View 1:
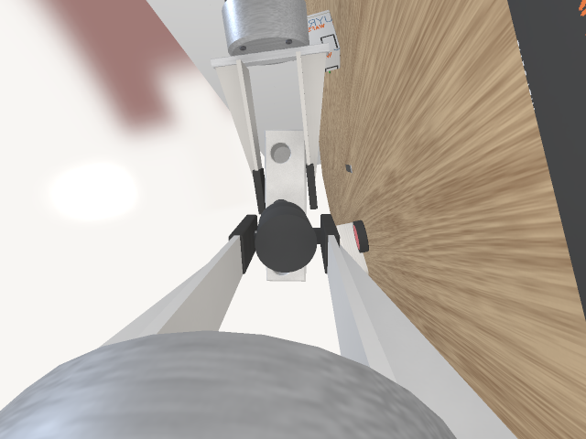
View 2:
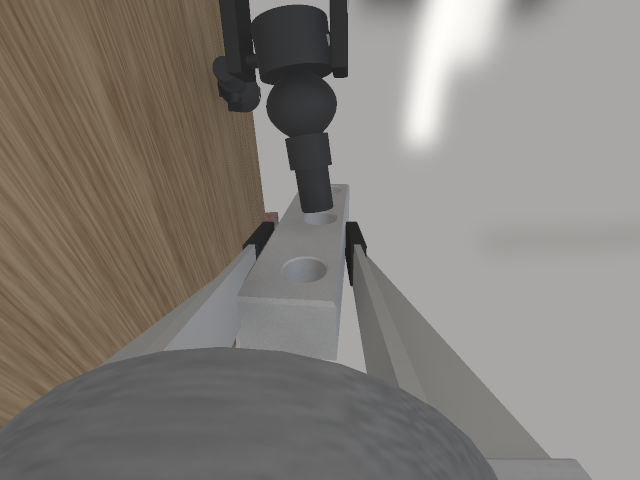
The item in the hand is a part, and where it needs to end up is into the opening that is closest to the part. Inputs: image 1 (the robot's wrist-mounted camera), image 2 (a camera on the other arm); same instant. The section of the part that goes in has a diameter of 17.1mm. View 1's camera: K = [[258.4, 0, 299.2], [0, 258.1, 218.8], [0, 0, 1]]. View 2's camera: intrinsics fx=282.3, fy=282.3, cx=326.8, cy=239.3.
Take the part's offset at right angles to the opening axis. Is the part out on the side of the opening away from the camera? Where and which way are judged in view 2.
No
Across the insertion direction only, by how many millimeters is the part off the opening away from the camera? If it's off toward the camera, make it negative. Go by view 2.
-2 mm
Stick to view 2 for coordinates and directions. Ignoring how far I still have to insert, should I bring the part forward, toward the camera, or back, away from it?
I should bring it back.
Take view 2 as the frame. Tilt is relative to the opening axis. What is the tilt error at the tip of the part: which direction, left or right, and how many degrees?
Right, 7°
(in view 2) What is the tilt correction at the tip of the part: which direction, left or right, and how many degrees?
Left, 7°
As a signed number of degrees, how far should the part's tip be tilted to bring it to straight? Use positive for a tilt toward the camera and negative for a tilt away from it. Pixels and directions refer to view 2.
-11°
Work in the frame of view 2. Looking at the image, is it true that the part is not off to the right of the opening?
Yes
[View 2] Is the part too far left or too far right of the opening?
left
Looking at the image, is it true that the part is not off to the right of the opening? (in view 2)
Yes
